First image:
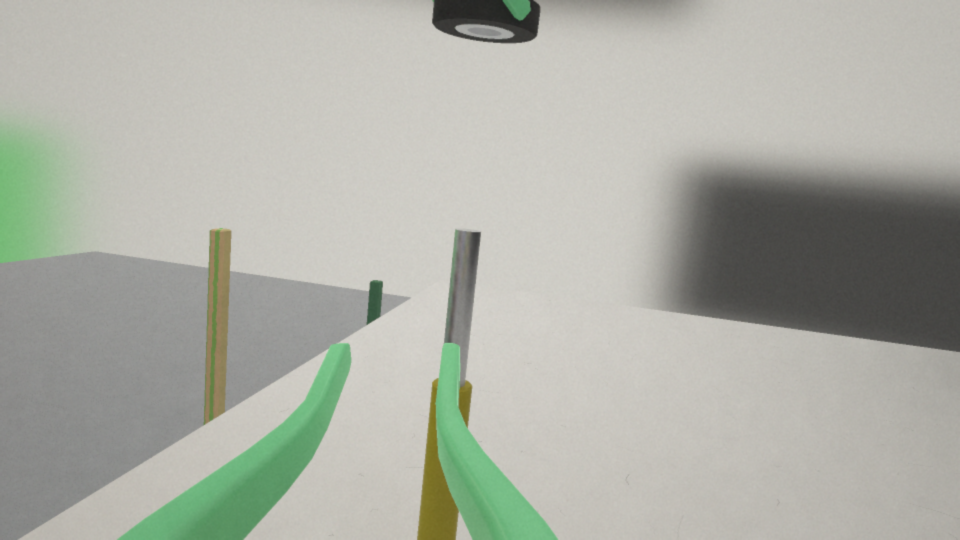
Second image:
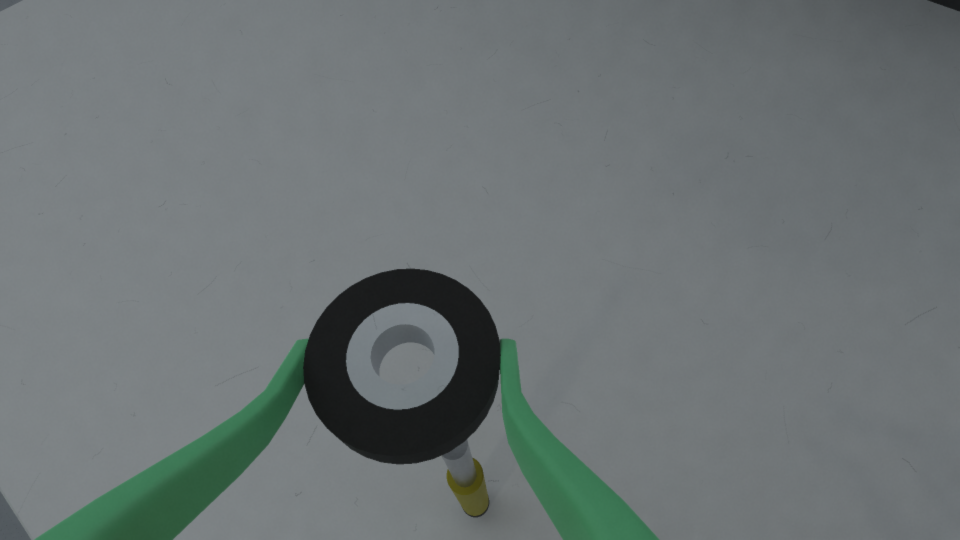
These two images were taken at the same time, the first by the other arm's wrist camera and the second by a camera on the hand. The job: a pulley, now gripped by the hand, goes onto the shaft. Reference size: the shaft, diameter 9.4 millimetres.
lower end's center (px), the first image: (484, 31)
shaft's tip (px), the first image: (468, 230)
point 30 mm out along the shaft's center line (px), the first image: (477, 144)
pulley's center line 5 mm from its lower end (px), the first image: (486, 16)
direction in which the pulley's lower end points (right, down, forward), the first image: [-0.11, 0.97, 0.19]
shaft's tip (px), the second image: (452, 444)
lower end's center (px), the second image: (408, 370)
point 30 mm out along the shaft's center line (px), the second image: (443, 419)
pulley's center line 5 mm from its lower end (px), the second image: (405, 361)
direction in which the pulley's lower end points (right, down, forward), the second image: [0.00, 0.49, 0.87]
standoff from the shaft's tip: 68 mm
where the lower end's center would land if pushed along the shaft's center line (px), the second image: (443, 444)
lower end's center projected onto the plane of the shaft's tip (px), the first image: (464, 229)
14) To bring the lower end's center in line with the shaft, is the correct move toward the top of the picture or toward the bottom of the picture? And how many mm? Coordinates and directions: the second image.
0 mm
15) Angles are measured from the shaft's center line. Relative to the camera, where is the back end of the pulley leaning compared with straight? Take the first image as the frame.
Toward the camera
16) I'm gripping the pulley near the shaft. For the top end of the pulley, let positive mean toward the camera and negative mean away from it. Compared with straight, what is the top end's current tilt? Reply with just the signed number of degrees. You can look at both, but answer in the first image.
2
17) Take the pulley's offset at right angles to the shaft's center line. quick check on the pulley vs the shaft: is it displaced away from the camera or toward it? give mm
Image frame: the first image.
away from the camera, 3 mm
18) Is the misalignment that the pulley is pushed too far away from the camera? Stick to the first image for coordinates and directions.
Yes
